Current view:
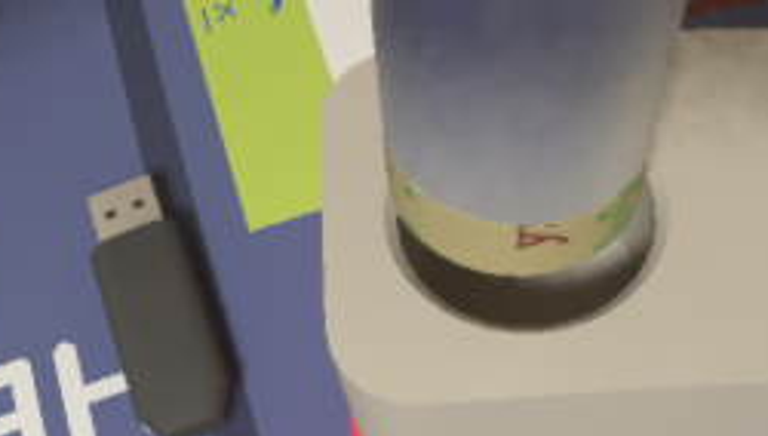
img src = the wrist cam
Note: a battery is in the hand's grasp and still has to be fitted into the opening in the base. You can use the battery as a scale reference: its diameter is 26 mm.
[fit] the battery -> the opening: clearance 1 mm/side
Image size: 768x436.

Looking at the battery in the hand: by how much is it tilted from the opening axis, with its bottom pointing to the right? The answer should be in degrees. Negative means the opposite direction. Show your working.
Bottom at [515, 166]
20 mm back along its center line: [522, 51]
If it were straight, that would be at [510, 49]
The difference has a component of 12.0 px to the right
At about 11.36 px/mm, that's 12.0 / 11.36 = 1.1 mm
Its back end leans asin(1.1 / 20) = 3° that way, so its bottom points to the left
Answer: -3

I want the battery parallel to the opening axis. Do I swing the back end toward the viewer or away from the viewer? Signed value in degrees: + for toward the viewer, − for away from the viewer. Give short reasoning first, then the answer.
If it were straight, the battery would be seen about 33° from end-on
It's seen about 32° from end-on
Its back end leans 33 - 32 = 1° toward the viewer, so its bottom points away from the viewer
Answer: -1

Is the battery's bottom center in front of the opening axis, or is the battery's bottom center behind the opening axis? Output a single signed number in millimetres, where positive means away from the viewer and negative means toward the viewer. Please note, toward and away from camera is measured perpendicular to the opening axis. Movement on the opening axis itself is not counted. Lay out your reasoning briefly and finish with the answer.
Bottom at [515, 166], opening at [526, 207]
Gap along the axis ≈ 8.6 mm
Pushed straight in, it lands at [516, 209]
Its miss has a component of 2.0 px toward the viewer
Scale that way ≈ 7.82 px/mm
Offset = 2.0 / 7.82 = 0.3 mm
Answer: -0.3

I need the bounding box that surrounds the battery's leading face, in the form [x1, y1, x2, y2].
[387, 66, 642, 277]

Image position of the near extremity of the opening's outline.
[529, 321]

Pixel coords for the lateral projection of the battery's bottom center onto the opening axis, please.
[525, 164]
